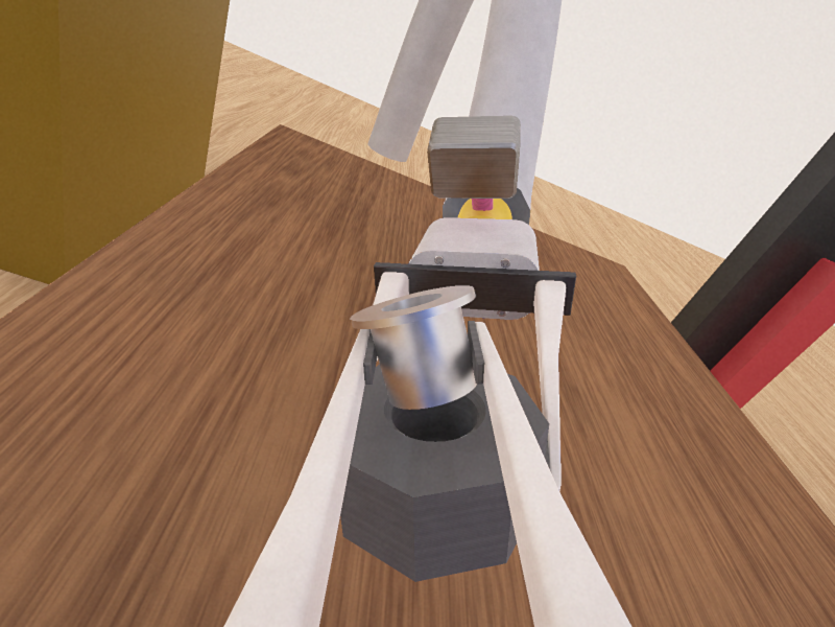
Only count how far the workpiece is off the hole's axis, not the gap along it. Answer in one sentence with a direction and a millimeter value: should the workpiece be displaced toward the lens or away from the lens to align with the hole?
It should be displaced 5.4 mm away from the lens.
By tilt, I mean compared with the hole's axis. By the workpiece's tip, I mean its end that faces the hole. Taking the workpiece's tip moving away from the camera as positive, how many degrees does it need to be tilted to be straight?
14°
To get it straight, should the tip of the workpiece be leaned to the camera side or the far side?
Lean it 14° to the far side.
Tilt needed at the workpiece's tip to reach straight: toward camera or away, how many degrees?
Away, 14°
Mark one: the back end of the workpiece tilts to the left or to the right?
left
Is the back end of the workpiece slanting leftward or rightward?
It slants leftward.
